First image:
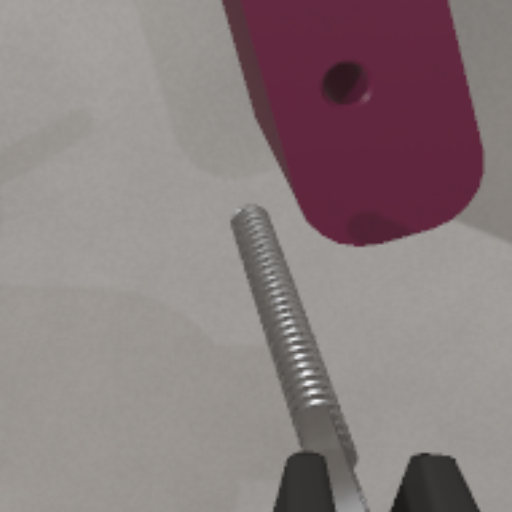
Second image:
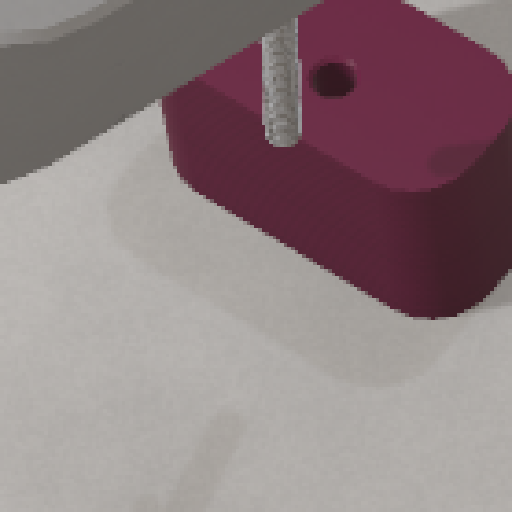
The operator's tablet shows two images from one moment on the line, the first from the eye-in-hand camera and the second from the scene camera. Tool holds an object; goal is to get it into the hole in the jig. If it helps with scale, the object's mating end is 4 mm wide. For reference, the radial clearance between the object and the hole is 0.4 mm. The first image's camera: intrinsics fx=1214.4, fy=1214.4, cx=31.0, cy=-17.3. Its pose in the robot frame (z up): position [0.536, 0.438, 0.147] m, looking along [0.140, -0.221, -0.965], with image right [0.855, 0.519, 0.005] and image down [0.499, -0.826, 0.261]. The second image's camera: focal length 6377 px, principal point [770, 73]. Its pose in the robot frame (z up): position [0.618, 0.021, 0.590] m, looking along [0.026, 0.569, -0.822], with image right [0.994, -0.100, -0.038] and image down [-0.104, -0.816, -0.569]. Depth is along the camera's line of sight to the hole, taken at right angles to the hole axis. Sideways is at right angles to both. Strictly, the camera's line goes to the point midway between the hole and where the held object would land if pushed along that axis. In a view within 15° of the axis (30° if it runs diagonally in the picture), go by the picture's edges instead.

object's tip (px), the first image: [249, 220]
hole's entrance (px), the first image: [347, 85]
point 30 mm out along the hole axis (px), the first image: [440, 209]
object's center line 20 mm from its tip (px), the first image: [294, 352]
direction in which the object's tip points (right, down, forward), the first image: [-0.02, -0.37, 0.93]
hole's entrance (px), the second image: [334, 77]
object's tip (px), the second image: [283, 132]
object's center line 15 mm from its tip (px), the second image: [280, 61]
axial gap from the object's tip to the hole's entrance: 0.0118 m
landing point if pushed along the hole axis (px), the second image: [294, 195]
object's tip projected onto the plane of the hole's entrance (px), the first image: [230, 171]
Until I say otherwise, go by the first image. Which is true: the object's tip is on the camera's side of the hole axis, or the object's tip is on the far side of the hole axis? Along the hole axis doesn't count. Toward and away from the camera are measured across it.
far side
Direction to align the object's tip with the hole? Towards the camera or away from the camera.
towards
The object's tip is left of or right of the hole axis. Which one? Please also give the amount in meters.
0.0154 m left
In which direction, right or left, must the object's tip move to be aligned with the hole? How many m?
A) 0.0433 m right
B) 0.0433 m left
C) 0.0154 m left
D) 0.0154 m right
D
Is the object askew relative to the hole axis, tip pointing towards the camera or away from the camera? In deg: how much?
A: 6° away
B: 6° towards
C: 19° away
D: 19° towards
B
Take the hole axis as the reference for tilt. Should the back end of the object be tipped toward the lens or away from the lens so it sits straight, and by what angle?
Toward the lens, 6°
